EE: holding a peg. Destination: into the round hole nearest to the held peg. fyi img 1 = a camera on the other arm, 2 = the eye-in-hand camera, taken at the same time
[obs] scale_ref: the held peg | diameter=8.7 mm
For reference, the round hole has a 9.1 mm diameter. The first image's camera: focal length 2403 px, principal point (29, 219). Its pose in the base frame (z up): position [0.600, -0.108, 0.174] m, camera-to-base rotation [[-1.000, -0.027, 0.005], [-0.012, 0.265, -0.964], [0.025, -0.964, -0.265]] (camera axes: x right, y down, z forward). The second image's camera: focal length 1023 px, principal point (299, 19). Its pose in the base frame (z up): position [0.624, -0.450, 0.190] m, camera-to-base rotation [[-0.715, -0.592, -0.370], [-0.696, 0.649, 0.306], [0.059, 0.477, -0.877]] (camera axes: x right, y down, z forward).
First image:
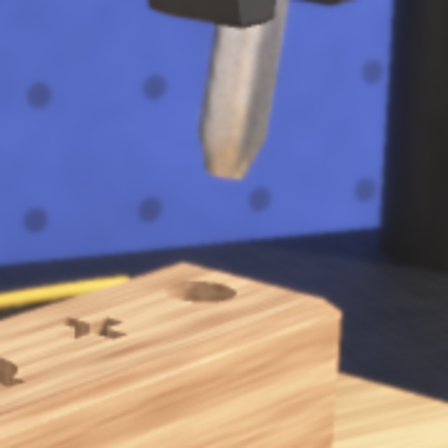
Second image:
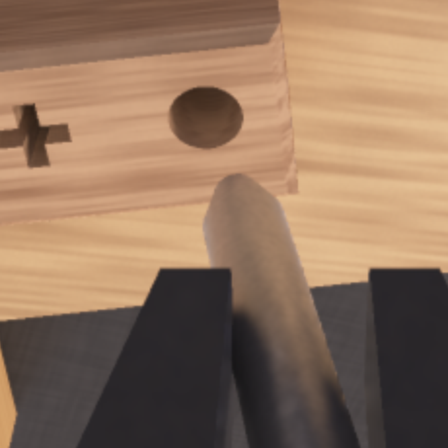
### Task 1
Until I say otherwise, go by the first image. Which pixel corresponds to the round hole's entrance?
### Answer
(200, 291)
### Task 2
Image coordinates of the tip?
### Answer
(224, 175)
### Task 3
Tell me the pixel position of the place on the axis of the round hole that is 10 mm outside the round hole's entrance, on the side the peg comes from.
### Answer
(203, 214)
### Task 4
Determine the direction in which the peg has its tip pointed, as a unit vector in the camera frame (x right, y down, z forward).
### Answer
[-0.15, 0.98, 0.16]
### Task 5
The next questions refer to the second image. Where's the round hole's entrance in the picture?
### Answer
(205, 118)
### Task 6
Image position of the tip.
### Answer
(235, 191)
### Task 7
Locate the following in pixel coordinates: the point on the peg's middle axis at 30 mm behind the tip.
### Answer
(294, 411)
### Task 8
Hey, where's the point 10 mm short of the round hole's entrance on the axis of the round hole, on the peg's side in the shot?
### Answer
(203, 167)
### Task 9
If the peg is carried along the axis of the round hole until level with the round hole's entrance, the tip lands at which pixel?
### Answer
(235, 117)
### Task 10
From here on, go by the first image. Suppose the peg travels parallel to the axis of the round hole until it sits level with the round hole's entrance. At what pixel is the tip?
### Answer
(219, 286)
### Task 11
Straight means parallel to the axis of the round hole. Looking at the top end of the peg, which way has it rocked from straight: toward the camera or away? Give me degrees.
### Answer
Away from the camera, 7°
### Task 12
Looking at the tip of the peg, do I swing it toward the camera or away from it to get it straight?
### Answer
Away
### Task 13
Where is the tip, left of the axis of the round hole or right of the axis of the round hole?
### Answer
Right
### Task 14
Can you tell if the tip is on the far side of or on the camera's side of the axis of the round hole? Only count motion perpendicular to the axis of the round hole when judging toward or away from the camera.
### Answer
Far side
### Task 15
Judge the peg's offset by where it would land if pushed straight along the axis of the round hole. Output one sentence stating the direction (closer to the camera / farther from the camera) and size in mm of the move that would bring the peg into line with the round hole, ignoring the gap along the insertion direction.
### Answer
Move it 2.7 mm closer to the camera.
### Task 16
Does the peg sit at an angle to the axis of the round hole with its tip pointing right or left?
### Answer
Left
